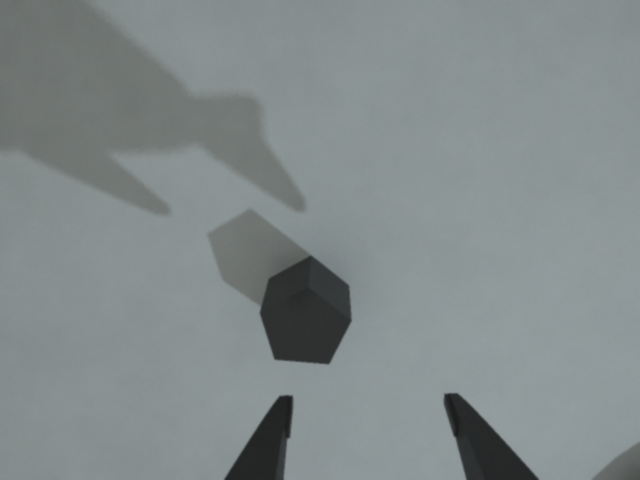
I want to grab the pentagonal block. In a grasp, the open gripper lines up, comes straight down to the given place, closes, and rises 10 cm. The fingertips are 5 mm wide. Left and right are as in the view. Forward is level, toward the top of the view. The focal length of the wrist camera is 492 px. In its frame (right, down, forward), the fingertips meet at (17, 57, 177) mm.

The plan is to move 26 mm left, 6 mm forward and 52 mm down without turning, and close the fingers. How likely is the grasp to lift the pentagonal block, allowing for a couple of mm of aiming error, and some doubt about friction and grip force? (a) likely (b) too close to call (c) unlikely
a

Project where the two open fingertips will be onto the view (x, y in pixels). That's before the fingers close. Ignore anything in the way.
(244, 312) and (363, 310)
